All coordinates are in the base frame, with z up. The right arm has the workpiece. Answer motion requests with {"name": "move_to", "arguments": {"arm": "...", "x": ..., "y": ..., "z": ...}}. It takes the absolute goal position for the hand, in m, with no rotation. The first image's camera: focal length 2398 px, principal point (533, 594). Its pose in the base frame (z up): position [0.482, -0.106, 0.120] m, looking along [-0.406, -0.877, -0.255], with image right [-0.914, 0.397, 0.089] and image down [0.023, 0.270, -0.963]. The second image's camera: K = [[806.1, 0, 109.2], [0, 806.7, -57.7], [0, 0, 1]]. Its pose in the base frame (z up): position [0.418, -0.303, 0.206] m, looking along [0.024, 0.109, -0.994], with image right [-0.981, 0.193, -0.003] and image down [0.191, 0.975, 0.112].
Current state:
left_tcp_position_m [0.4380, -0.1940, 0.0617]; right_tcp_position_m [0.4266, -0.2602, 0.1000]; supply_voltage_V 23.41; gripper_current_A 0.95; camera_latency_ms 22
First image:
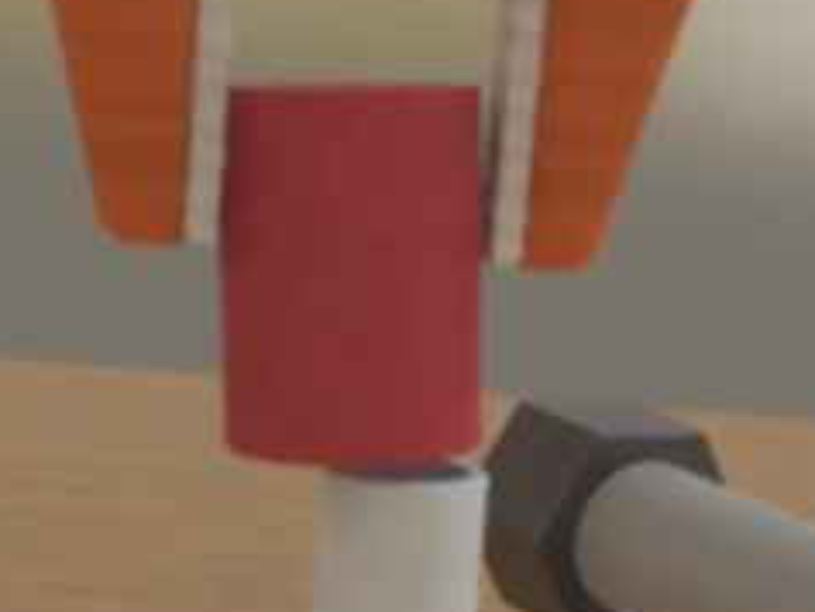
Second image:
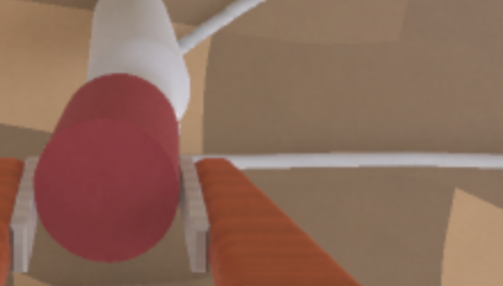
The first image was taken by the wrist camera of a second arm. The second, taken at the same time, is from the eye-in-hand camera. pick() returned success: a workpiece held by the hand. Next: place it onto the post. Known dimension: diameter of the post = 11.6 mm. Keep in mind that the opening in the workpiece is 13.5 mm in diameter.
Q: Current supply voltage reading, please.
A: 23.41 V
